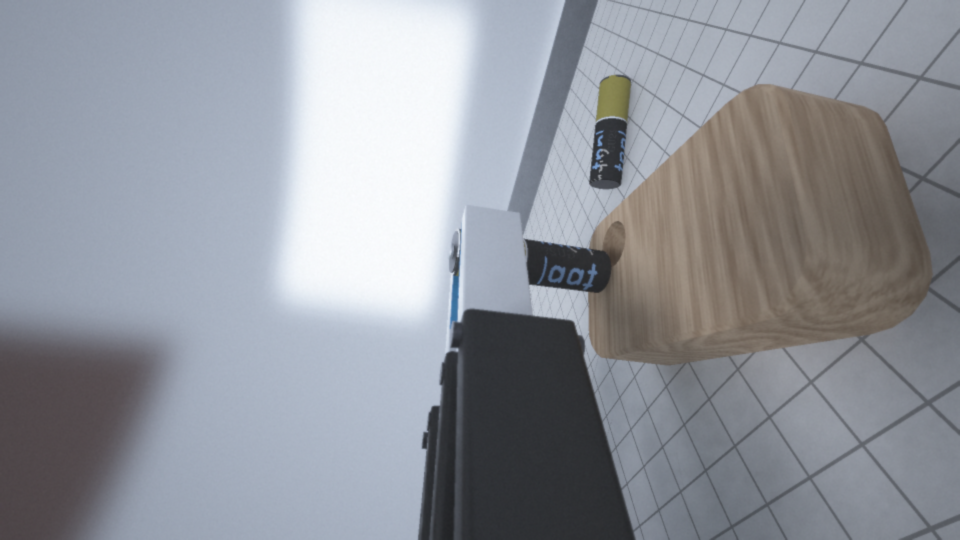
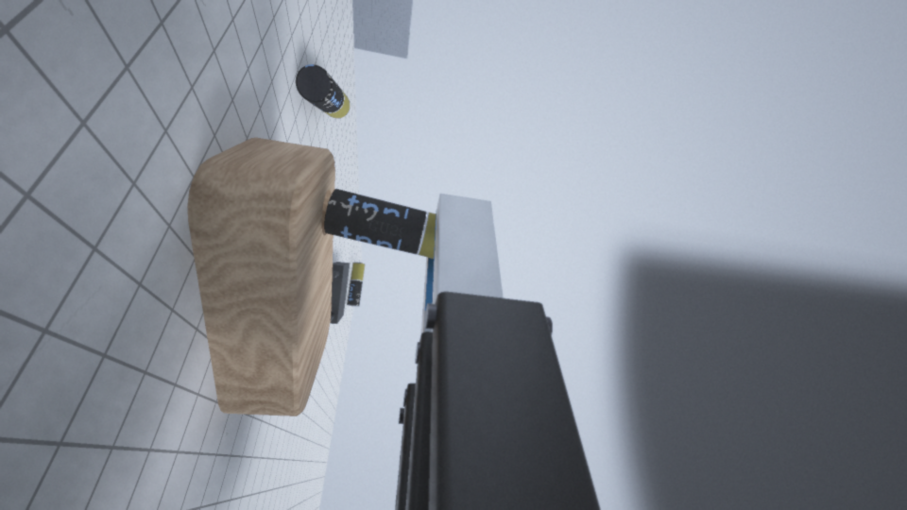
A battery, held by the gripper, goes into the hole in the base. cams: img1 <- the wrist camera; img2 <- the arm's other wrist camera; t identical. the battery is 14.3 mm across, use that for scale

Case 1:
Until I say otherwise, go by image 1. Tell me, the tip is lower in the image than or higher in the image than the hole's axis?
Lower
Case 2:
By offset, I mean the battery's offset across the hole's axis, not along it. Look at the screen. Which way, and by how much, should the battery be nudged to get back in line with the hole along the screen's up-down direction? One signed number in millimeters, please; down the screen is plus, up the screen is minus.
-10 mm
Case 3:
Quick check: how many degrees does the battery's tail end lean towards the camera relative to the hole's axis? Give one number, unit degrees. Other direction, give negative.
+6
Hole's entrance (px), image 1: (613, 244)
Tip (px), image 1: (599, 271)
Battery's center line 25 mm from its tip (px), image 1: (530, 262)
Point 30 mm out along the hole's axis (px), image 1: (526, 230)
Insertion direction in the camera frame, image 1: [0.98, 0.14, 0.14]
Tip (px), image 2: (330, 210)
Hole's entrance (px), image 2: (327, 212)
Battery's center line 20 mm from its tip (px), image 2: (394, 226)
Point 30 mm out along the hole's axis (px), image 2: (416, 224)
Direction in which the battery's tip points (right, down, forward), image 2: [-0.96, -0.23, -0.15]
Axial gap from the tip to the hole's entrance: 3 mm
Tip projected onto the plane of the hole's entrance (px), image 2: (321, 209)
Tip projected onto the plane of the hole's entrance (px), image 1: (607, 273)
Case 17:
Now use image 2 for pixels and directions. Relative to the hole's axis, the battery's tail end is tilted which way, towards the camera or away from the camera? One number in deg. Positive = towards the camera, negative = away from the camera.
+1
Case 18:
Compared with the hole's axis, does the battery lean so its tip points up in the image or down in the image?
Up
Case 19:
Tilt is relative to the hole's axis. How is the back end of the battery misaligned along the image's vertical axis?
Tilted down
